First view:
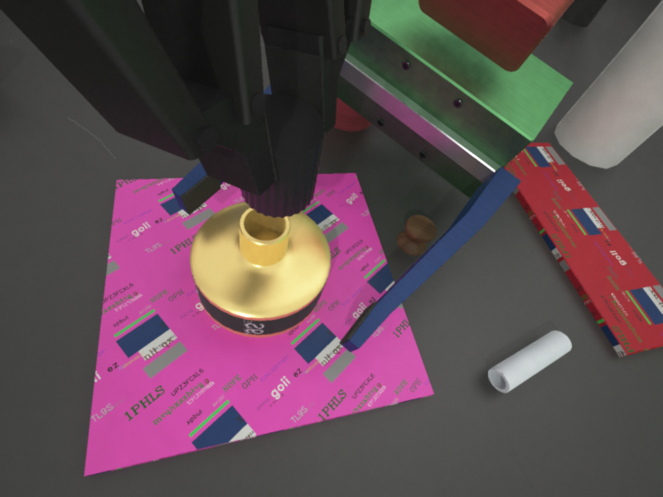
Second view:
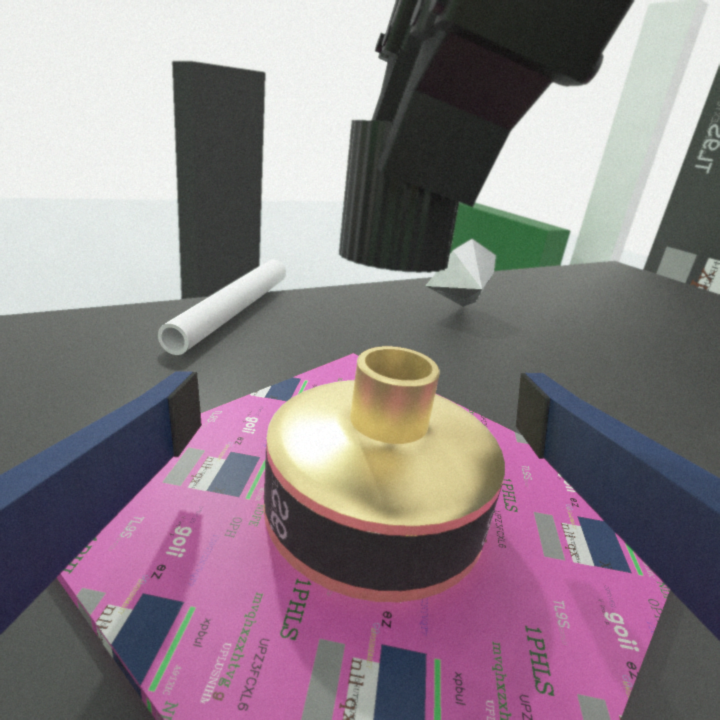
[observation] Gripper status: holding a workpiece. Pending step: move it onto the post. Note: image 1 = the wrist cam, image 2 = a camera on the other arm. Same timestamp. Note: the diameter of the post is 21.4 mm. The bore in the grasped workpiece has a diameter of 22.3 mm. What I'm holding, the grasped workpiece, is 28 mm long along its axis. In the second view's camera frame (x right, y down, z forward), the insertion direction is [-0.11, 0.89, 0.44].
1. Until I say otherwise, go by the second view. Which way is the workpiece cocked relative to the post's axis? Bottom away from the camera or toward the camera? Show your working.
If it were straight, the workpiece would be seen about 75° from end-on
It's seen about 79° from end-on
Its tail end leans 79 - 75 = 4° away from the camera, so its bottom points toward the camera
Final answer: toward

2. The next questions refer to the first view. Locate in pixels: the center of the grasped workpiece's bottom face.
(278, 187)

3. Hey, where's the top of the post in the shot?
(265, 223)

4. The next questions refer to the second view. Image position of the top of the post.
(398, 363)

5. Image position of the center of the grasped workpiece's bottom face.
(392, 259)

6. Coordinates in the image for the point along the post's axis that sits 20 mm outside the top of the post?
(411, 289)

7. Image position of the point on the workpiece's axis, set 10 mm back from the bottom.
(398, 215)

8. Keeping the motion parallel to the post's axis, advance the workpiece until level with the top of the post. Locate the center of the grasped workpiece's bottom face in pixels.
(377, 360)

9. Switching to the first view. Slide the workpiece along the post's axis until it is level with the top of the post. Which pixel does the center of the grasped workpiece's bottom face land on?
(273, 231)
